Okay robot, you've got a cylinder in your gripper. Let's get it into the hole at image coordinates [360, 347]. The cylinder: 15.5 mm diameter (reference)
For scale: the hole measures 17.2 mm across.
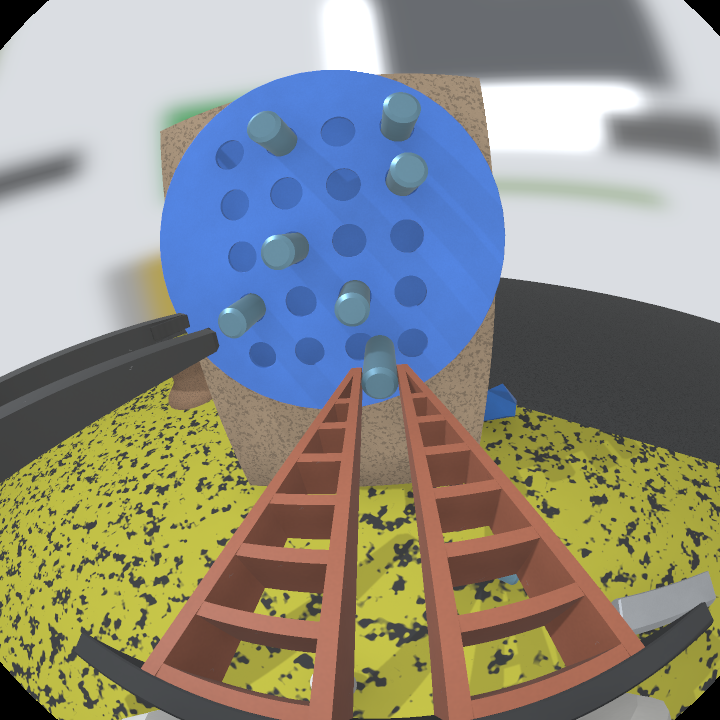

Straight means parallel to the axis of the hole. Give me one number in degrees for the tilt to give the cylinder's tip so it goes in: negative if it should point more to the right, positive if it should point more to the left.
+2°
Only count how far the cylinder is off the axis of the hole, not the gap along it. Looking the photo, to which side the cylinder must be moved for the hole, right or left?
Left
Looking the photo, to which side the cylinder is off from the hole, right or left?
Right
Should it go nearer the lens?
No
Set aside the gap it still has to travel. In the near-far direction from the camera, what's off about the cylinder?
It's too near the camera.
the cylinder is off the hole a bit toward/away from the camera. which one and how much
toward, 1.9 mm
